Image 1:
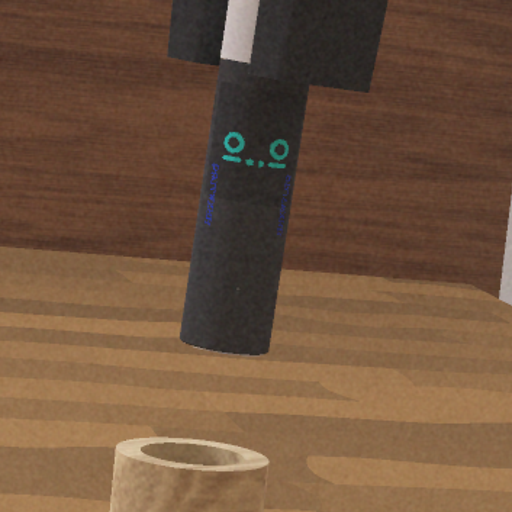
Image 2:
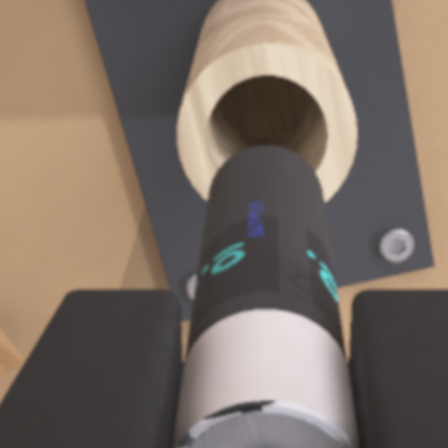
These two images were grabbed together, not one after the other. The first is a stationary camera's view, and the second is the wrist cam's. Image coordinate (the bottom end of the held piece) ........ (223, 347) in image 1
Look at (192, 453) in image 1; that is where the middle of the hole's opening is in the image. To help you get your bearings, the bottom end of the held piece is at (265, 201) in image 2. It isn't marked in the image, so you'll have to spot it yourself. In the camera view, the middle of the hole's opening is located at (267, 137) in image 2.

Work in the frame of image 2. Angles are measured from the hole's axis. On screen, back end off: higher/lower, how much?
Lower, 2.7°
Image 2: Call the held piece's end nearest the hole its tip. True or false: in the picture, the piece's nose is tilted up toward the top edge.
True
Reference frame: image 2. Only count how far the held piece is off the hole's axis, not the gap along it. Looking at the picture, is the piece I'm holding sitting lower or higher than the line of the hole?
lower
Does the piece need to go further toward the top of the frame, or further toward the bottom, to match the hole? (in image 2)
Further toward the top
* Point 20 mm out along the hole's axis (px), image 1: (209, 285)
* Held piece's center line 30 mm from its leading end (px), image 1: (262, 91)
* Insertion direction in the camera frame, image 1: [-0.11, 0.98, 0.18]
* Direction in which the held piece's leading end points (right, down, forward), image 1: [-0.16, 0.97, 0.17]
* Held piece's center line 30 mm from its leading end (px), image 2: (265, 361)
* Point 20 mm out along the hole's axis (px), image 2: (270, 197)
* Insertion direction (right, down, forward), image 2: [-0.01, -0.48, 0.88]
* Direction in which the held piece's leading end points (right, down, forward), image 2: [0.00, -0.52, 0.85]
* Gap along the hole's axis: 12.7 mm
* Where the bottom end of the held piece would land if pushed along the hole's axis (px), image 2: (264, 163)
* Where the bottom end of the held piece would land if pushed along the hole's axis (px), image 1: (212, 453)
